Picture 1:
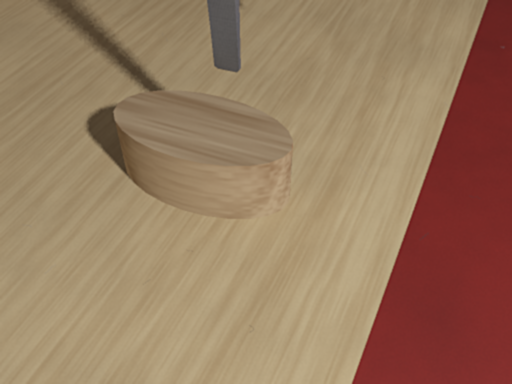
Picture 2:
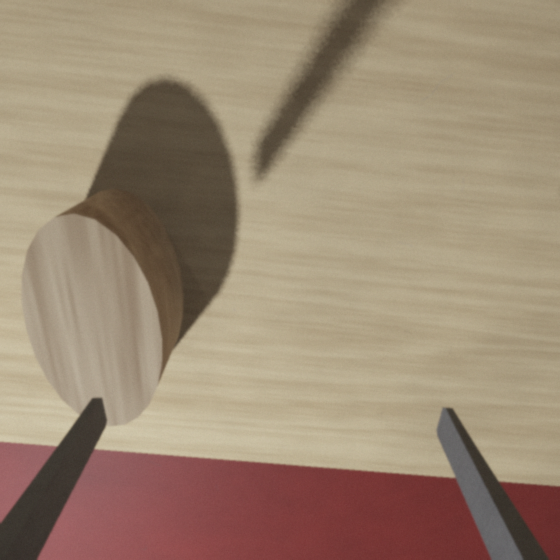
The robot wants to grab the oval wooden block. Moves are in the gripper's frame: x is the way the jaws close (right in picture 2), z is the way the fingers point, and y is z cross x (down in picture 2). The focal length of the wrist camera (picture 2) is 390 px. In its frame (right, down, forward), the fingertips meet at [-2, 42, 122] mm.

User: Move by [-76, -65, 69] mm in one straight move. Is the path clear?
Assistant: No
